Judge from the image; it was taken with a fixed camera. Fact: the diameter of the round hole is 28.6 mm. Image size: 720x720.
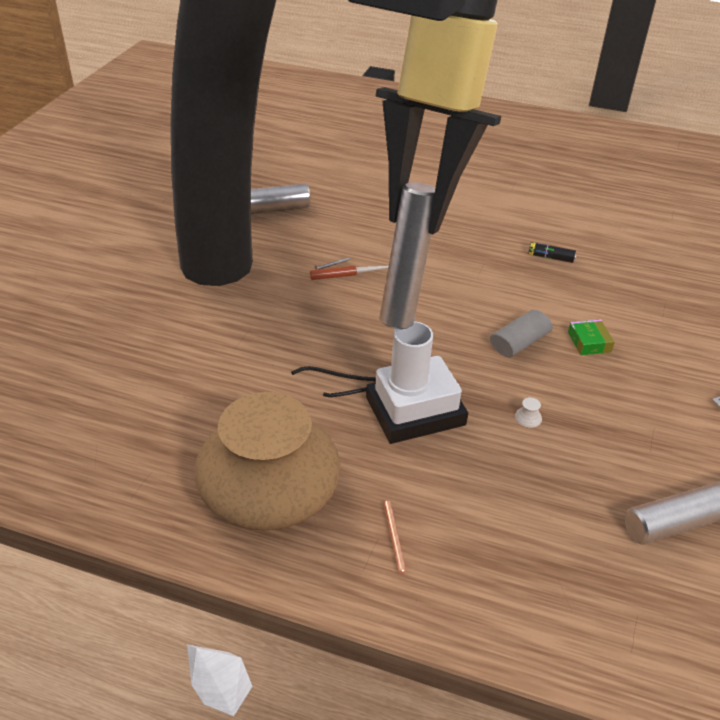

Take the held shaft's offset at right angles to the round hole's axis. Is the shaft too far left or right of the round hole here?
left

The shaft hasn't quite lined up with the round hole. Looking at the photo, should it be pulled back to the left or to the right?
It should be pulled back to the right.

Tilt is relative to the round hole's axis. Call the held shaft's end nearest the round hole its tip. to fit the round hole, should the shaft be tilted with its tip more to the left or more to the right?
right

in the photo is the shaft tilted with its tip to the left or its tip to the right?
left

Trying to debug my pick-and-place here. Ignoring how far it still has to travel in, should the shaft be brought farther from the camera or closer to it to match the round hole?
Closer

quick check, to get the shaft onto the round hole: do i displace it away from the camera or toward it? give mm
toward the camera, 6 mm

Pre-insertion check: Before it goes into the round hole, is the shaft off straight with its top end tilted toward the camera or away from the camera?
Its top end is tilted 15° away from the camera.
